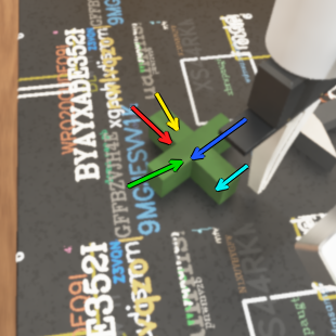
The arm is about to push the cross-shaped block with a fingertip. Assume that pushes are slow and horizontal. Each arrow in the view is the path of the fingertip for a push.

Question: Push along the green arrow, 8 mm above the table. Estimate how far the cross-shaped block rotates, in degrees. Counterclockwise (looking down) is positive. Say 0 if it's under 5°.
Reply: 0
